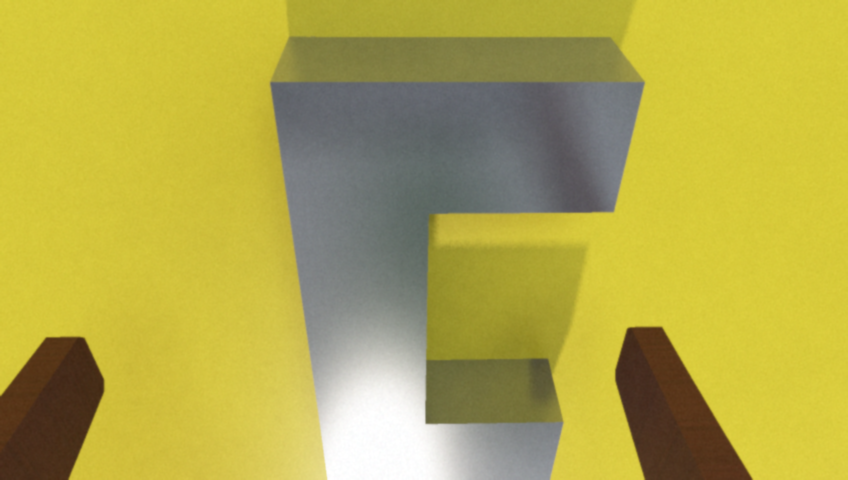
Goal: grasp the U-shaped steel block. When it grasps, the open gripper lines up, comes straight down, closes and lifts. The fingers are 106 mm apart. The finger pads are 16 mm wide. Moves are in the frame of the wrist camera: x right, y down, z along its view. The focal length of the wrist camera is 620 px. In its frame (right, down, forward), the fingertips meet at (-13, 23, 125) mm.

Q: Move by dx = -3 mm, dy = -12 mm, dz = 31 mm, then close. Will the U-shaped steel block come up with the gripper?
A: Yes

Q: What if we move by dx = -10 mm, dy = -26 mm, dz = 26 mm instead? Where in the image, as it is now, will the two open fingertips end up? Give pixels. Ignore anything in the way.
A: (109, 231) and (544, 225)
